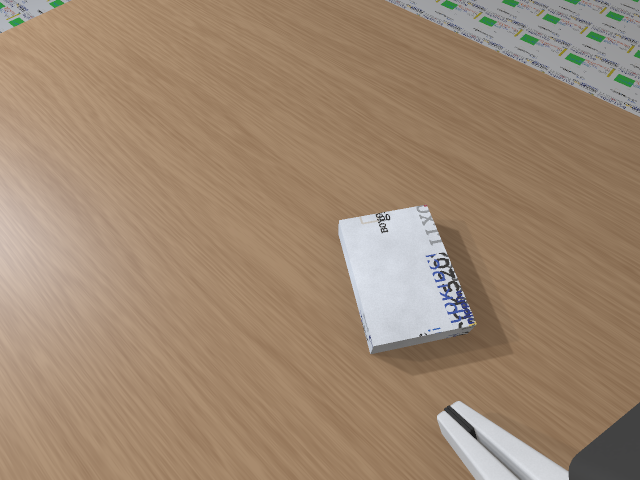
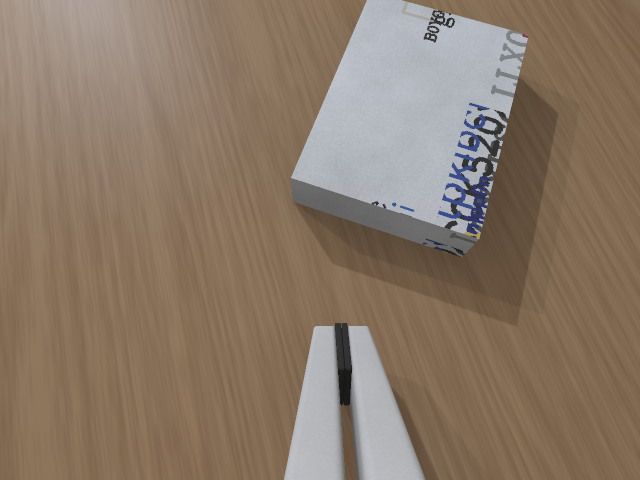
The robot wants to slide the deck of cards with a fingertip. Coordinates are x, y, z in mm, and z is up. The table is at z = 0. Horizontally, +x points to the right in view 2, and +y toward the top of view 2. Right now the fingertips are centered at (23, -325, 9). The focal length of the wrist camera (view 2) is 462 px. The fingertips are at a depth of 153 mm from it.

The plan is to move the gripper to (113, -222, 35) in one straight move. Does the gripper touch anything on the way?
Yes

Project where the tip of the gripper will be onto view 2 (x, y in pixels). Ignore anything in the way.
(587, 42)

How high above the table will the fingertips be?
35 mm

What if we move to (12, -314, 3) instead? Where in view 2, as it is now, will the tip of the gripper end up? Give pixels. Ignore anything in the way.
(307, 309)

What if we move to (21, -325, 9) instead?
(333, 340)

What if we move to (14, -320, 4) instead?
(314, 326)
